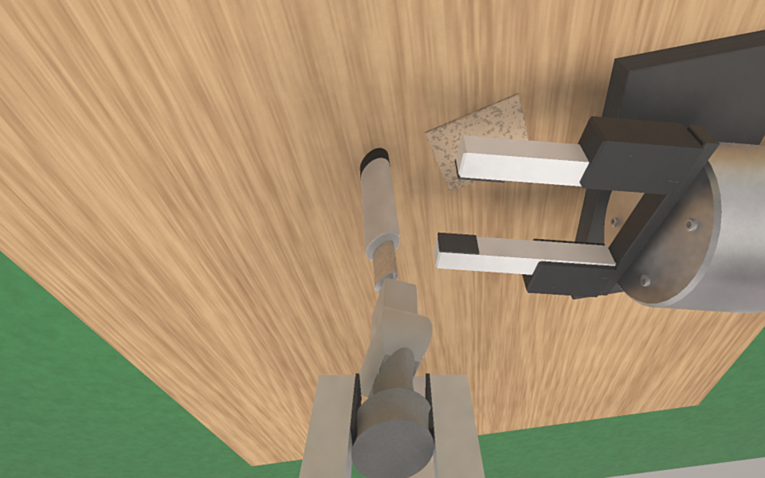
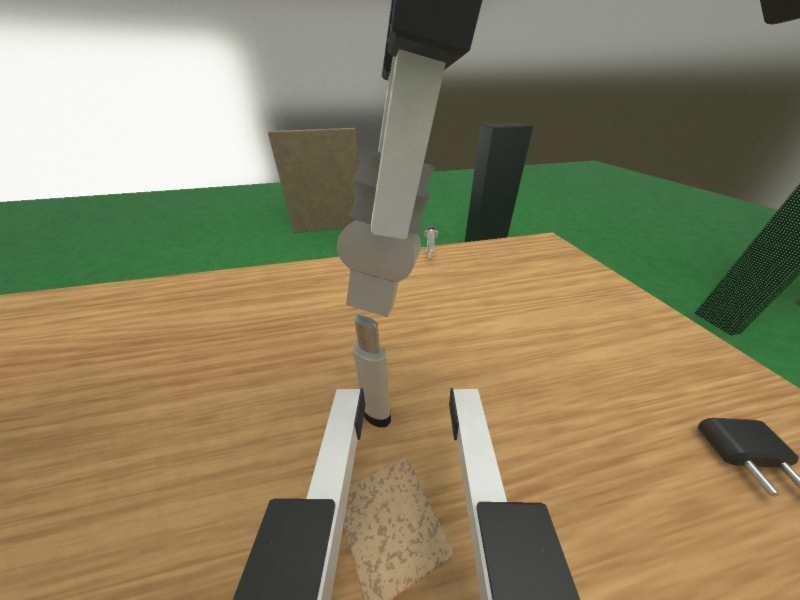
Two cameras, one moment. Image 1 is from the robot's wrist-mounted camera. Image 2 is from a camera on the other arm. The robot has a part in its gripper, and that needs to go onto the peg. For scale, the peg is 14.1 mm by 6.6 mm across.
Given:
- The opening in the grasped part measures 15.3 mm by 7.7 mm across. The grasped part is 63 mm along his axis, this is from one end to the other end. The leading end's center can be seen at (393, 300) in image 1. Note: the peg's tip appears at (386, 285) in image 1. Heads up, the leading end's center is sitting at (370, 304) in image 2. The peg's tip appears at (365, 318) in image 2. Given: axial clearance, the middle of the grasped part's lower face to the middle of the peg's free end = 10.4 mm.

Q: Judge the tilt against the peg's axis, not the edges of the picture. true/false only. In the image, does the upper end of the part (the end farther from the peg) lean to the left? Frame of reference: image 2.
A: false
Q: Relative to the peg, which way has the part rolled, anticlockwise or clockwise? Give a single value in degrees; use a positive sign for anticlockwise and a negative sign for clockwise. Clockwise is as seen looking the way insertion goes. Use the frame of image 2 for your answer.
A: +18
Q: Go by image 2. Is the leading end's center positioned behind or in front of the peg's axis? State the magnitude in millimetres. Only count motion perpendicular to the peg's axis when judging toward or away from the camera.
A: 2.3 mm in front
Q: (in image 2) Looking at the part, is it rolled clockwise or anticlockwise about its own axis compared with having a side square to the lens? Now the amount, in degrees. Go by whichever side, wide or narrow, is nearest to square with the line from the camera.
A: 12 deg clockwise
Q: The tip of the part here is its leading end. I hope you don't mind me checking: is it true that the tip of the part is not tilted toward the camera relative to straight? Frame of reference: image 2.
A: No
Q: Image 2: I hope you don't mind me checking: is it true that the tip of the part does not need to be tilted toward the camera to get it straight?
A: Yes
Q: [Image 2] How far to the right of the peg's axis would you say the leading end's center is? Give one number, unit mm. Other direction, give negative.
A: +3.2
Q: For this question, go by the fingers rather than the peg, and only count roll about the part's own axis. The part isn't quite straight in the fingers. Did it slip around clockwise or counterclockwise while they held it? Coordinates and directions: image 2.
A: It slipped around clockwise, 18 degrees.
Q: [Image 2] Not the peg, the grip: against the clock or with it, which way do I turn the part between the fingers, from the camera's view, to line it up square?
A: against
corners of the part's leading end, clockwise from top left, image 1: (385, 276), (417, 284), (401, 322), (371, 315)
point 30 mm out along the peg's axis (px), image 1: (393, 348)
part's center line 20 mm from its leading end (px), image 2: (377, 266)
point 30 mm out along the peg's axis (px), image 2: (359, 267)
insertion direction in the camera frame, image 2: [0.02, 0.80, 0.61]
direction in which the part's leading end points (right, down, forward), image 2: [-0.20, 0.84, 0.50]
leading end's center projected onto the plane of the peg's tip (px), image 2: (372, 321)
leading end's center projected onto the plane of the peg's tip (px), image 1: (391, 280)
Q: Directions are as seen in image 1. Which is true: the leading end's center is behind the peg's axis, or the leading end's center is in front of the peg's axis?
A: in front
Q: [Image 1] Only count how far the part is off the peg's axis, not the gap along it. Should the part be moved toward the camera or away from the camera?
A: away from the camera
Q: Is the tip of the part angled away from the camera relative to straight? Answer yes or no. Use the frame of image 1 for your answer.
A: yes
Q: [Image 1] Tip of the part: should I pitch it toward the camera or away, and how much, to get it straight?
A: Toward, 13°
